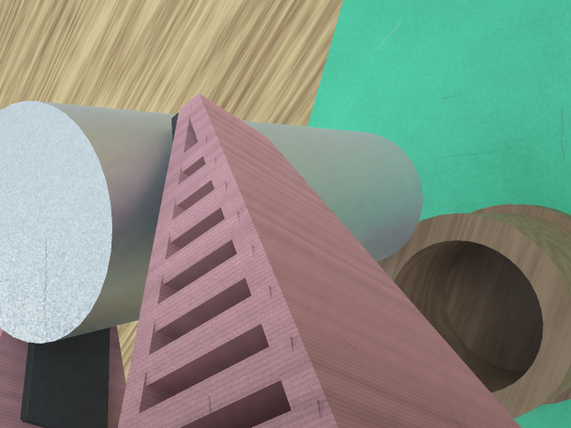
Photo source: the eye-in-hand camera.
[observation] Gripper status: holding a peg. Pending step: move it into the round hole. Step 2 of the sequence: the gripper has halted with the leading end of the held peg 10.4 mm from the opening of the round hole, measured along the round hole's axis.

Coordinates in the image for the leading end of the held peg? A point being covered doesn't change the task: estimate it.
(357, 197)
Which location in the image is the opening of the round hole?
(460, 316)
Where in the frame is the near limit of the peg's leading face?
(421, 187)
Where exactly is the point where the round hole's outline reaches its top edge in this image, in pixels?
(449, 240)
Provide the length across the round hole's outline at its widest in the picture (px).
163 px
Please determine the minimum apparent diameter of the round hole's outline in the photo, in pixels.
144 px
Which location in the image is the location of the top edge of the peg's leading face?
(347, 133)
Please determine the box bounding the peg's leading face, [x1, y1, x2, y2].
[298, 132, 422, 262]
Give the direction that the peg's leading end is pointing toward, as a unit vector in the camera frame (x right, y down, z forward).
[0.65, -0.02, 0.76]
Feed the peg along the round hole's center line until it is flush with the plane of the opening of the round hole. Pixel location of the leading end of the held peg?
(383, 198)
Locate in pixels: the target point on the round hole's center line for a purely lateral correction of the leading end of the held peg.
(435, 322)
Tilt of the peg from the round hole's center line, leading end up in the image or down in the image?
Up
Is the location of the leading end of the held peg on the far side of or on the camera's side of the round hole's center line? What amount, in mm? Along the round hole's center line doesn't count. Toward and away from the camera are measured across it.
Far side, 12.1 mm
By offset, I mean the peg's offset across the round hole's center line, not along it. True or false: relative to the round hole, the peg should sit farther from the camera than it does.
False
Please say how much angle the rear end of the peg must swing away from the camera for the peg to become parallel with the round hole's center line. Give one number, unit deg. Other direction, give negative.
+5
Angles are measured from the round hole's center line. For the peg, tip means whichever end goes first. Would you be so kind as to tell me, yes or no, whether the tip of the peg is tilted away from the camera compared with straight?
Yes
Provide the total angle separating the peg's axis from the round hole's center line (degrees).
6°
